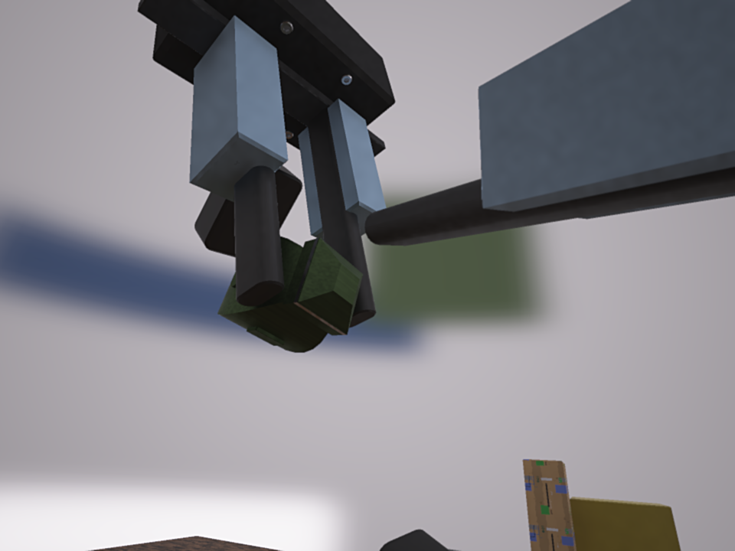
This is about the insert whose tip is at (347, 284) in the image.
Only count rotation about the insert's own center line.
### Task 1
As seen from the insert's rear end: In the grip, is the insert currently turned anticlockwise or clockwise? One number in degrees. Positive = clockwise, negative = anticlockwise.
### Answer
-15
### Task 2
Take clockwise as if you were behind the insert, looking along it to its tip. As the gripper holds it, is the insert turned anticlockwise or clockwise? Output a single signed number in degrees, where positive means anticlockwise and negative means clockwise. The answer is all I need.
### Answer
15
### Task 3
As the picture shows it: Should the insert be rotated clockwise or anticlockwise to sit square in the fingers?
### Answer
anticlockwise
